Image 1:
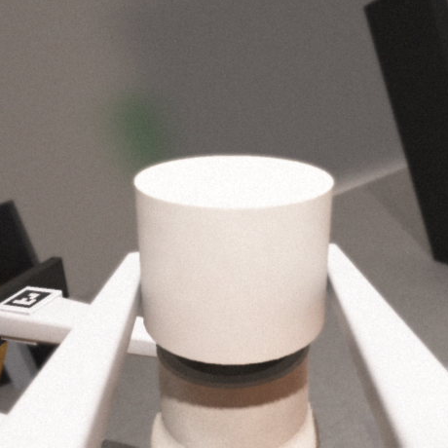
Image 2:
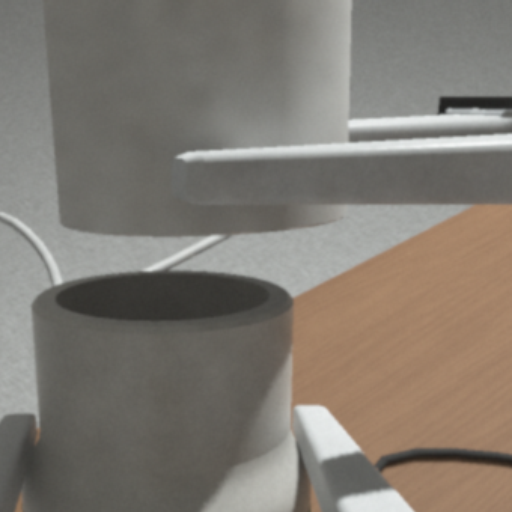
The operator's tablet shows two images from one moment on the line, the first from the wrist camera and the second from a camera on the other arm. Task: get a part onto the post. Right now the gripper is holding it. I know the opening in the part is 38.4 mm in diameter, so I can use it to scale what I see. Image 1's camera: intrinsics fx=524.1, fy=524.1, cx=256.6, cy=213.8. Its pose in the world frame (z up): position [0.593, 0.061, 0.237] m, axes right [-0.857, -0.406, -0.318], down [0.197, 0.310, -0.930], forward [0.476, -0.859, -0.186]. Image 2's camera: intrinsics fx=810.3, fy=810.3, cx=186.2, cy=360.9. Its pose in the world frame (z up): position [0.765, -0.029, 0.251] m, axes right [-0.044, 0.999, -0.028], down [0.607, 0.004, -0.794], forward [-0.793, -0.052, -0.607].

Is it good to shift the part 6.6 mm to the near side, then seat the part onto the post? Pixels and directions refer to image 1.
No. That move goes the wrong way. Move the part 6.6 mm to the far side. Then guide it straight on.
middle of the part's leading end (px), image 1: x=234, y=312
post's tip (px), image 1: x=233, y=336
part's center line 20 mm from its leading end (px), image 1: x=234, y=230
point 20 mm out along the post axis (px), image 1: x=231, y=263
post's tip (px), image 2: x=162, y=294
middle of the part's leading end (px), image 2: x=202, y=217
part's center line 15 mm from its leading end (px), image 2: x=199, y=108
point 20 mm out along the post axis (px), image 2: x=159, y=152
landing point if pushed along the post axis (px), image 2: x=203, y=289
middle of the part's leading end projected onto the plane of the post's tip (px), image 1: x=235, y=352

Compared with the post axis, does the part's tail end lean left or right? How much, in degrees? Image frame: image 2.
1° left
